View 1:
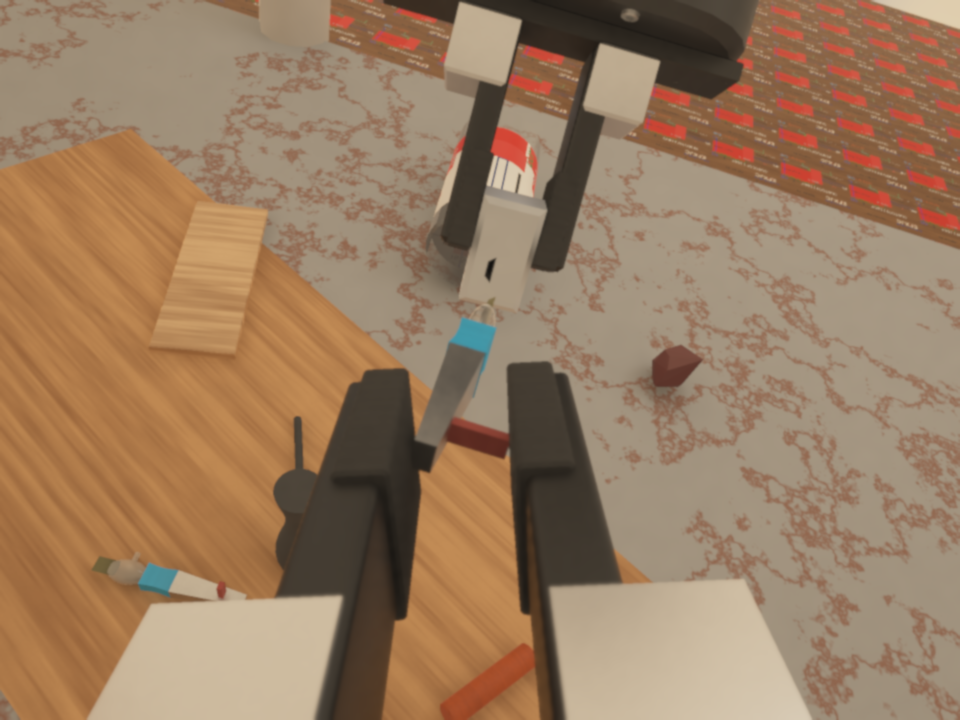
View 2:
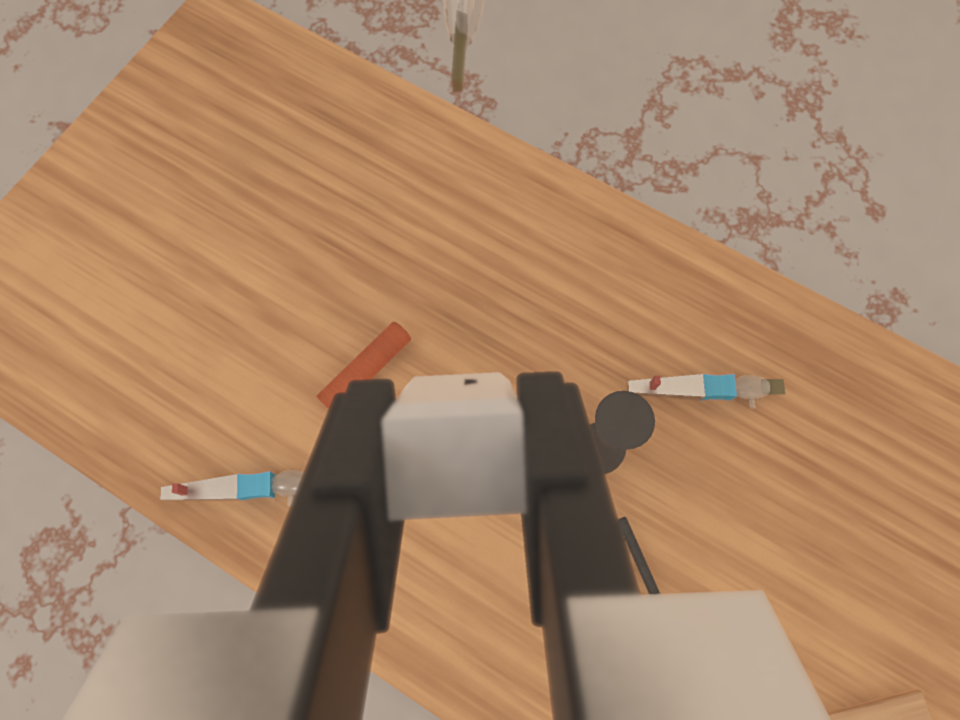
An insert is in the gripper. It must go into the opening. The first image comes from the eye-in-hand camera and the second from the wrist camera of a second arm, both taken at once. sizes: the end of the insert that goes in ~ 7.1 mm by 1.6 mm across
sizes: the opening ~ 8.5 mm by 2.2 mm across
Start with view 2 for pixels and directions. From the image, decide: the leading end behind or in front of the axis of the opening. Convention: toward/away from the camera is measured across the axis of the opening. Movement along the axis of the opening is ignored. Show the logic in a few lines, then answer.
View 2: leading end at (457, 86), opening at (470, 381)
View 1: leading end at (489, 308), opening at (489, 269)
Let g be the gap along the axis, d the offset away from view 2's camera, and s the offset to the right in view 2
s ≈ 0.3 mm
In view 2 it looks 45.3 mm out along the axis: 0.99 g + 0.13 d = 45.3
In view 1 it looks 9.5 mm out along the axis: 0.31 g + 0.94 d - 0.17 s = 9.5
Solving: g = 46.4 mm, d = -5.2 mm
=> in front
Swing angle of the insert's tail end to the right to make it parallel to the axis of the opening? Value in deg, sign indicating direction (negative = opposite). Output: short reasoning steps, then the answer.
Leading end at (457, 86)
10 mm back along its center line: (462, 19)
If it were straight, that would be at (453, 18)
The difference has a component of 8.6 px to the right
At about 6.58 px/mm, that's 8.6 / 6.58 = 1.3 mm
Its tail end leans asin(1.3 / 10) = 7° that way, so its leading end points to the left
=> -7
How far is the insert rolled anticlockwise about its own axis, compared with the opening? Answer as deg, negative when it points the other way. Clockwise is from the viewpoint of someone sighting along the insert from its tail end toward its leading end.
0
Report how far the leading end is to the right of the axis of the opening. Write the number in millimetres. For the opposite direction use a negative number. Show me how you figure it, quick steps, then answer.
Leading end at (457, 86), opening at (470, 381)
Gap along the axis ≈ 46.4 mm
Pushed straight in, it lands at (473, 385)
Its miss has a component of 2.1 px to the right
Scale that way ≈ 6.1 px/mm
Offset = 2.1 / 6.1 = 0.3 mm
=> 0.3
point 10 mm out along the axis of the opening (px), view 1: (489, 279)
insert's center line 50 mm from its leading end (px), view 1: (447, 400)
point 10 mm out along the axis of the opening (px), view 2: (467, 322)
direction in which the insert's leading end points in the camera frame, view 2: [-0.08, 0.99, 0.09]
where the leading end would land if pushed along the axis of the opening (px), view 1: (492, 253)
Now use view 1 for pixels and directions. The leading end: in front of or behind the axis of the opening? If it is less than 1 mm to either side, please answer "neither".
in front
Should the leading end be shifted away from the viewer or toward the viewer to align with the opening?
away
